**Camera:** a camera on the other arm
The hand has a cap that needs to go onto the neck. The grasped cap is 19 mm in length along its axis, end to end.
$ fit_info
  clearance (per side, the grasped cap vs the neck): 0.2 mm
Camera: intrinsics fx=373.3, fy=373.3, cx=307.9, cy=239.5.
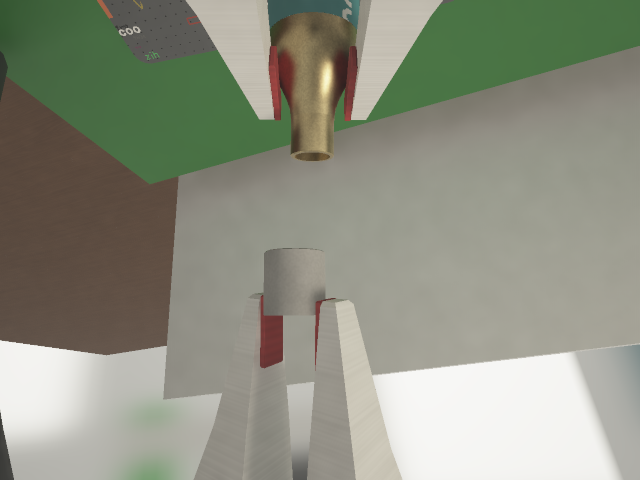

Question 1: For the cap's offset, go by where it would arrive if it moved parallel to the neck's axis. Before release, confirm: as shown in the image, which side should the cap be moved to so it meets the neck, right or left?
Right

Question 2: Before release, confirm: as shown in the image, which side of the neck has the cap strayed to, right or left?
Left

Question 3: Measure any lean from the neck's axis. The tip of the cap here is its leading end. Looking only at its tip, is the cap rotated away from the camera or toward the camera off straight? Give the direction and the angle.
Away from the camera, 9°

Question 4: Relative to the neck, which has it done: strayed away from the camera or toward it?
toward

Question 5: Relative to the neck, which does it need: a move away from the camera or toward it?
away
